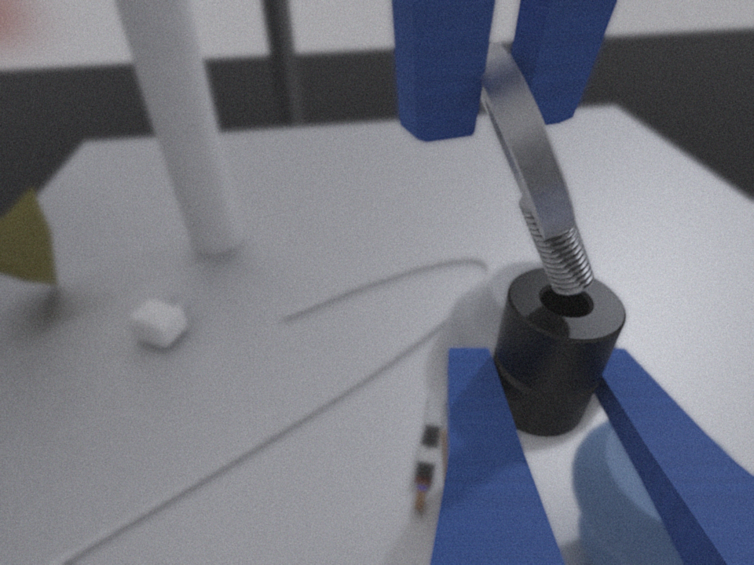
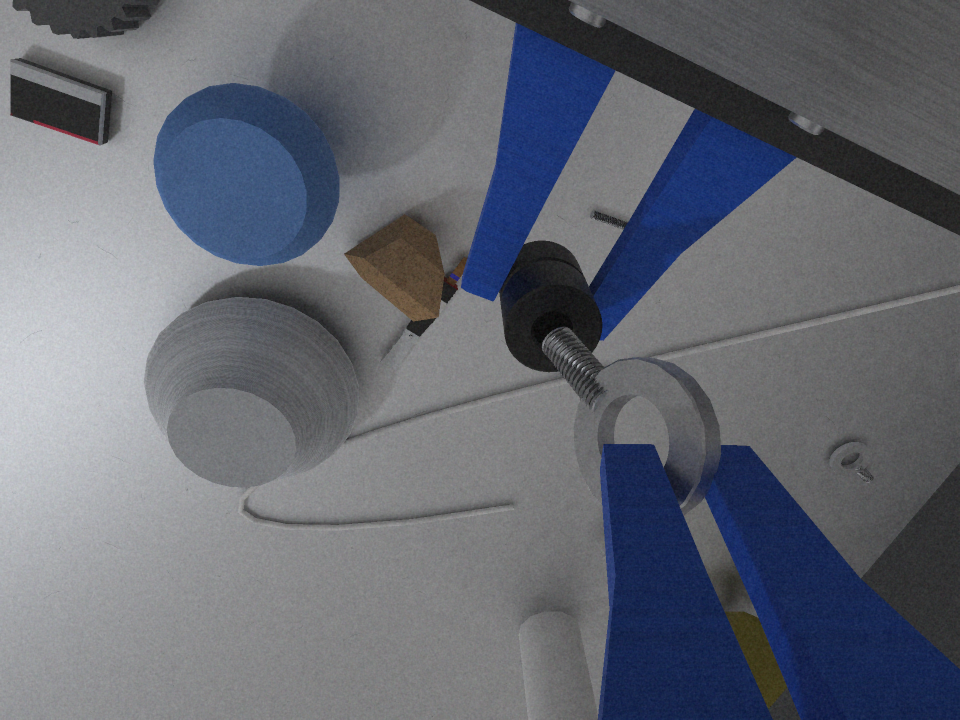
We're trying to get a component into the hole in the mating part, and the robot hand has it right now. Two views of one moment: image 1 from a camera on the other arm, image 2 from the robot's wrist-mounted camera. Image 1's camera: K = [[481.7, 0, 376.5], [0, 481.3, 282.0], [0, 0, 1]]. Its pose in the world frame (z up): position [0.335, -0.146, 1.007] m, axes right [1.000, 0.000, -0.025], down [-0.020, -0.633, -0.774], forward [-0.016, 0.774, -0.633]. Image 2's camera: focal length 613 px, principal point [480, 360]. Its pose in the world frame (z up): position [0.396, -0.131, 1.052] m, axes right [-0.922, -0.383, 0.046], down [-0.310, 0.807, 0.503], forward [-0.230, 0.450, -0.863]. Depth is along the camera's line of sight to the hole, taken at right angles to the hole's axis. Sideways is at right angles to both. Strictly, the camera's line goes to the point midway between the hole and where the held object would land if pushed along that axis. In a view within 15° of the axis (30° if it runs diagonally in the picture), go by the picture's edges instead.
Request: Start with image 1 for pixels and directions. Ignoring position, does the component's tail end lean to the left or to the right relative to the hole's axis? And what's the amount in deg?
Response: Left, 27°
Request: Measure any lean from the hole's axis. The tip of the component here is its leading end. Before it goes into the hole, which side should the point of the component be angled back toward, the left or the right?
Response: It should be angled back toward the left.
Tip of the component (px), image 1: [573, 281]
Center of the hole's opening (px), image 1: [566, 299]
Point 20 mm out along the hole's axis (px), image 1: [607, 174]
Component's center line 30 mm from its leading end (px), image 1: [498, 85]
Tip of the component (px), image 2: [556, 340]
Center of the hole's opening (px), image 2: [553, 331]
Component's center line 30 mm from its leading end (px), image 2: [672, 478]
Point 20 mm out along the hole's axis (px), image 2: [571, 395]
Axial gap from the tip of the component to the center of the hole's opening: 3.5 mm
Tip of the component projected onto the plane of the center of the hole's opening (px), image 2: [553, 330]
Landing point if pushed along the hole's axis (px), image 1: [566, 300]
